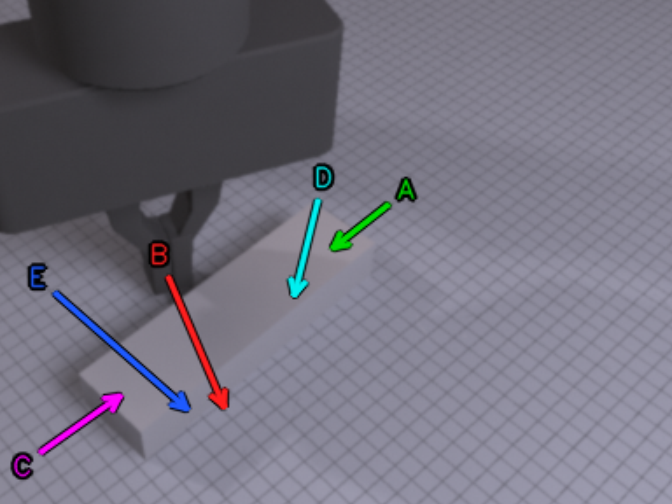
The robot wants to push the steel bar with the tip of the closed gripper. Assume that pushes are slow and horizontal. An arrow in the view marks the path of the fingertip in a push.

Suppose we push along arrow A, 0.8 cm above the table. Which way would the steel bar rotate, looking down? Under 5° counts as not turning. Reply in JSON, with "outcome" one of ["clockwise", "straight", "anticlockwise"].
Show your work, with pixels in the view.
The push goes from (387, 205) to (333, 247).
In the view, it goes mostly left.
The center of mass is at (236, 320).
The push's line passes through the center of mass.
Pushing left, through the center of mass, slides it with almost no turn.
Answer: {"outcome": "straight"}
